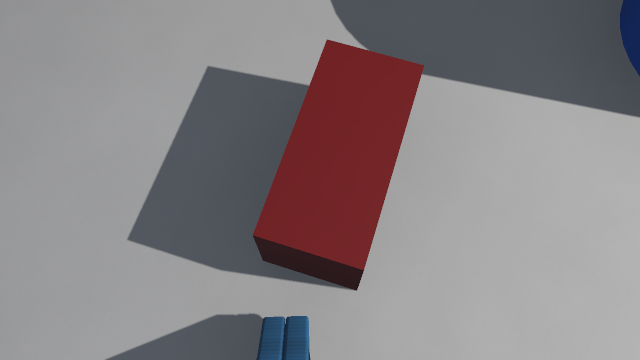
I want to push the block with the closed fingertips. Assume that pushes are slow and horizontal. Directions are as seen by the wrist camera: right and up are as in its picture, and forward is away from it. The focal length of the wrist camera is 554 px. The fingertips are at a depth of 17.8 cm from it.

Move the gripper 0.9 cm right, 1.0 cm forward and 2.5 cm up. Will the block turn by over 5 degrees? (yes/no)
no
